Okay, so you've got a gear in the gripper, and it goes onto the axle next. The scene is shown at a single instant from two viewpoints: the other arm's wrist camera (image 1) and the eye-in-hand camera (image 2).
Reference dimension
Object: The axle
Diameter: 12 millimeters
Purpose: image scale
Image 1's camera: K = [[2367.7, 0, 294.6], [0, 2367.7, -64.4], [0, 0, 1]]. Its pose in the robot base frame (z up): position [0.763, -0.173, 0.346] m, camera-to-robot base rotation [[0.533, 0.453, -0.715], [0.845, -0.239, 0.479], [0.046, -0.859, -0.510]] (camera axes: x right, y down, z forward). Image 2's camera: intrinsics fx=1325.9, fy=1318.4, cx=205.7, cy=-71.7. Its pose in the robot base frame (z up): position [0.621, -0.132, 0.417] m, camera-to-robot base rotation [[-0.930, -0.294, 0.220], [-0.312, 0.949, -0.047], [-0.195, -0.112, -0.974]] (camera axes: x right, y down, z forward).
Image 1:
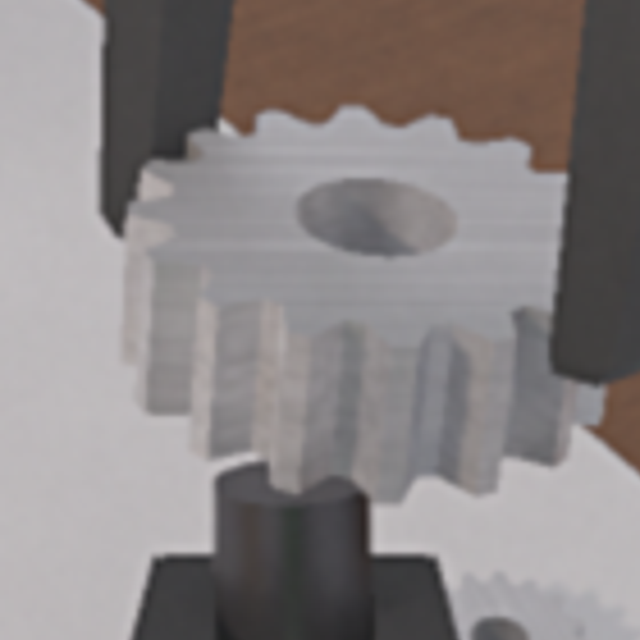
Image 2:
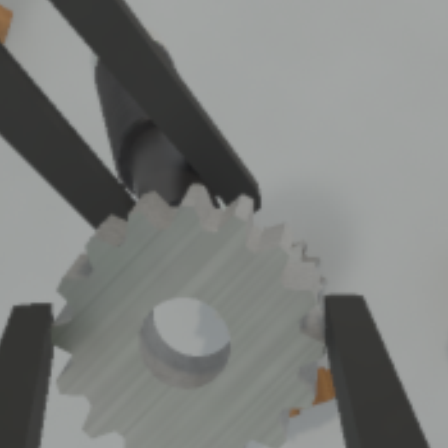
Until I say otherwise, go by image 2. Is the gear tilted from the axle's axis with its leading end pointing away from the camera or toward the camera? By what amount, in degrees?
14° away

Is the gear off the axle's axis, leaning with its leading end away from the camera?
yes

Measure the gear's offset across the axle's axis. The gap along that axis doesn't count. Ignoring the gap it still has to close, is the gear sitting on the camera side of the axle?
No

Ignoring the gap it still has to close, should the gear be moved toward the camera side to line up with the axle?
Yes
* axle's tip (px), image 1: [291, 480]
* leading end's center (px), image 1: [362, 361]
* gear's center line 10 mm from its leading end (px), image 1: [373, 248]
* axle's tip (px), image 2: [188, 234]
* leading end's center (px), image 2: [196, 313]
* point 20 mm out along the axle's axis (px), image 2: [209, 297]
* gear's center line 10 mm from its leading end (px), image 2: [187, 336]
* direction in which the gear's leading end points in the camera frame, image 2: [0.11, -0.03, 0.99]
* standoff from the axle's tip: 7 mm
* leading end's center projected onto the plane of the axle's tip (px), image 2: [188, 290]
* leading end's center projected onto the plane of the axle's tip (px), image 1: [364, 452]

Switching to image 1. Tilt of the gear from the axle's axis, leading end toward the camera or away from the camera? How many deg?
18° away

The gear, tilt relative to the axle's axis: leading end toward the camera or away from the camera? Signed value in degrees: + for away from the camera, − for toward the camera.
18

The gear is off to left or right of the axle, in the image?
Right

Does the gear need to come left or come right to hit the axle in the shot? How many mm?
Left, 6 mm
